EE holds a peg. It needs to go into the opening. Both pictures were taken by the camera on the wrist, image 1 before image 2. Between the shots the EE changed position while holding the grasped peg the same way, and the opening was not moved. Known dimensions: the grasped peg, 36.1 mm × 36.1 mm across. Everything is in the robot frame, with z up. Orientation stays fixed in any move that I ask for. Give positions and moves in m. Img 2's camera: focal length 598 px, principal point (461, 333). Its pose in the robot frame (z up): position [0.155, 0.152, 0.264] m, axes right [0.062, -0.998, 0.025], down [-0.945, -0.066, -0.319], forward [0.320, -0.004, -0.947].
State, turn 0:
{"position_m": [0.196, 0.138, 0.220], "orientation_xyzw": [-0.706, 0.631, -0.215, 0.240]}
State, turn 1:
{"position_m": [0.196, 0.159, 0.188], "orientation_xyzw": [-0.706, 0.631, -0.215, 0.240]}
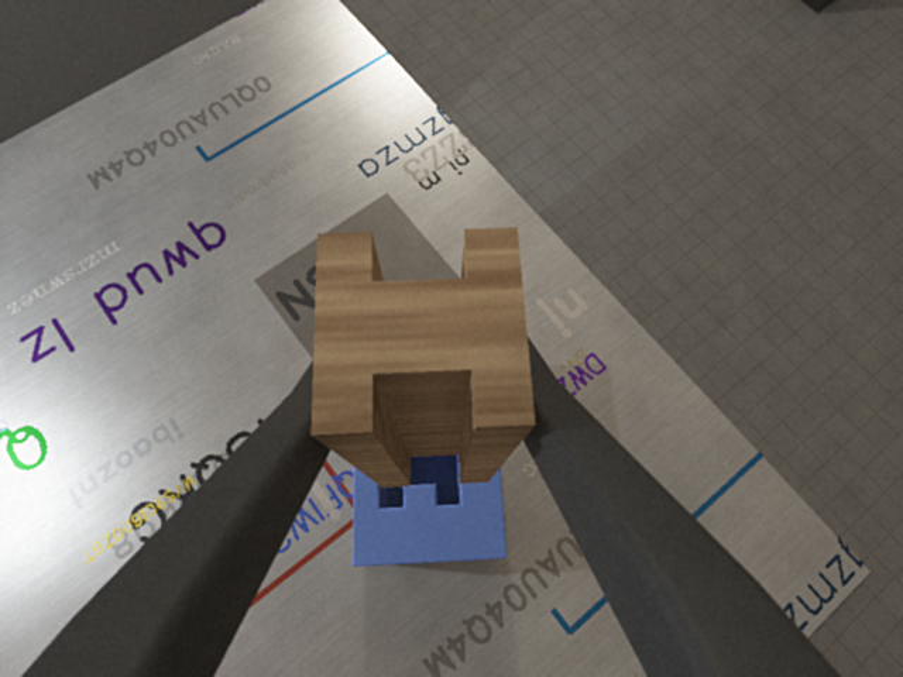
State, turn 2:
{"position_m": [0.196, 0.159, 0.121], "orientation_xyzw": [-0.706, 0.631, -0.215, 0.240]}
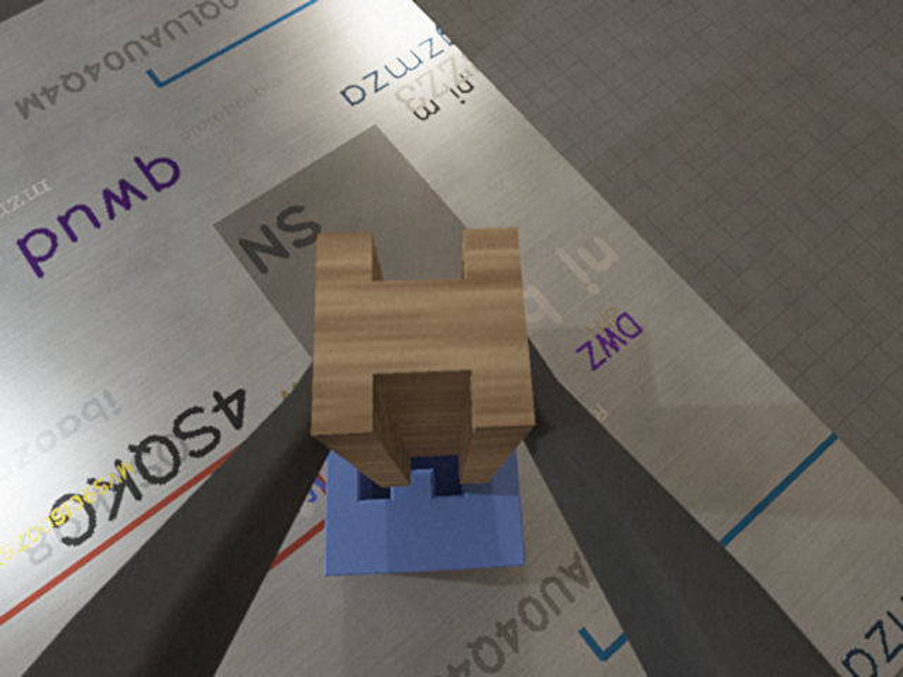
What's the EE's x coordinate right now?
0.196

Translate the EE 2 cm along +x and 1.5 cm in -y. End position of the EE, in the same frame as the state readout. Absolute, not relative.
[0.216, 0.144, 0.121]
